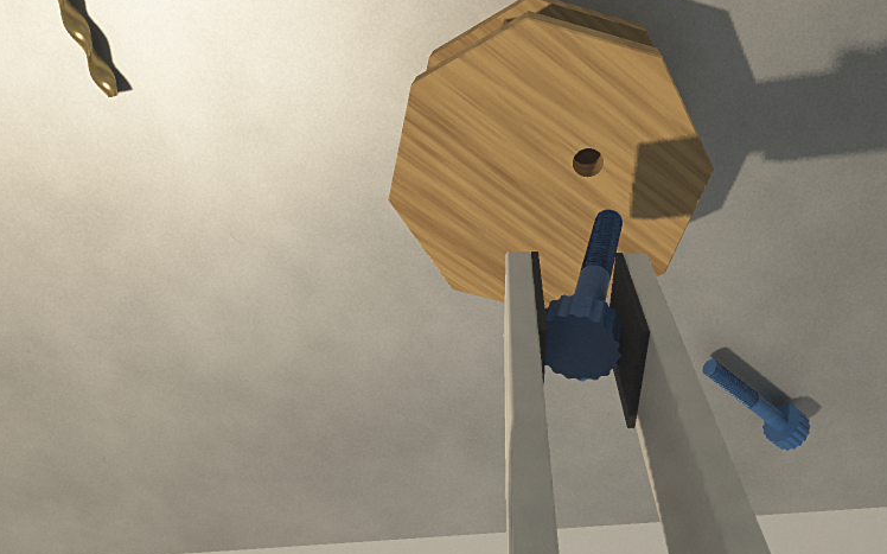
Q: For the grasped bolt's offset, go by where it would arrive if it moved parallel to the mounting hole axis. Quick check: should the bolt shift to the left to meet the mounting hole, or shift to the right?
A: It should shift to the left.
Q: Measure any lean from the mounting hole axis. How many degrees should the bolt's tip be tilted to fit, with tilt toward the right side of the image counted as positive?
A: -12°
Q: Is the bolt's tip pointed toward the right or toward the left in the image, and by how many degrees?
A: Toward the right, 12°
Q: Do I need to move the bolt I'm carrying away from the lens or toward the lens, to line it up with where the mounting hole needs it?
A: I need to move it toward the lens.
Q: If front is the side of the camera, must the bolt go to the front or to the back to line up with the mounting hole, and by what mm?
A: To the front, 7.9 mm.
